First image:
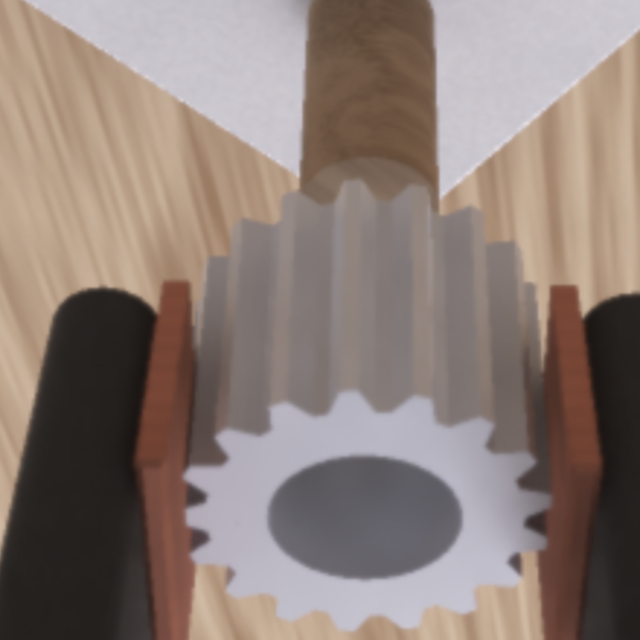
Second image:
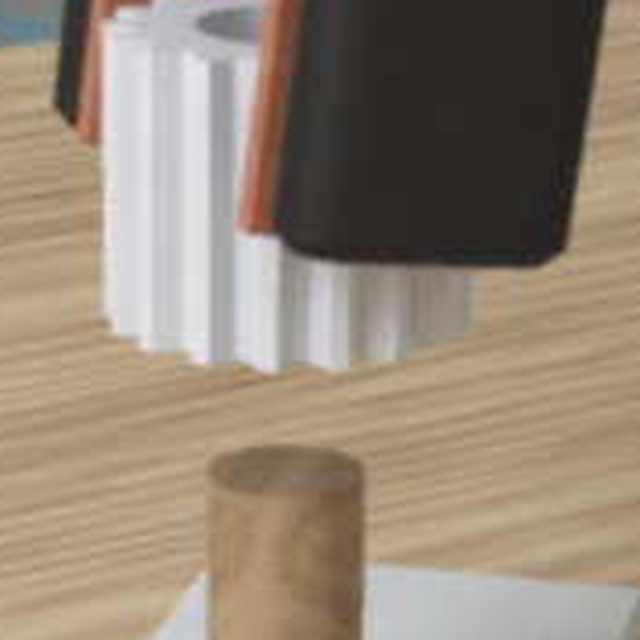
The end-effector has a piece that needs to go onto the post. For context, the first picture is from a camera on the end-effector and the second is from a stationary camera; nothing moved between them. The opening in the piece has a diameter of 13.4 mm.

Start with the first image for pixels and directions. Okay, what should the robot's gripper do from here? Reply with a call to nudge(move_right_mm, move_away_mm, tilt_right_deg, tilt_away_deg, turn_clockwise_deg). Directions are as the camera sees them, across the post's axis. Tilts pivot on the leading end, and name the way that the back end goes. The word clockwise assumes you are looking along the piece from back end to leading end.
nudge(0.0, 0.3, 0, 0, 0)
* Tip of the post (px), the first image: [368, 211]
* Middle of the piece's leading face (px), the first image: [367, 309]
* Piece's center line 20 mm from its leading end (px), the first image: [364, 514]
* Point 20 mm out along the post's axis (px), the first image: [366, 396]
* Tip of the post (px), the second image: [285, 470]
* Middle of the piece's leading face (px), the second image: [290, 315]
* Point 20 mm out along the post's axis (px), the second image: [286, 195]
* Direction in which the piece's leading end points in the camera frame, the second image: [0.00, 0.93, 0.37]
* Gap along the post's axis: 11 mm
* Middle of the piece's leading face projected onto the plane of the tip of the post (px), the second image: [289, 469]
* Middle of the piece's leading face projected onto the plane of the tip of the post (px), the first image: [368, 208]
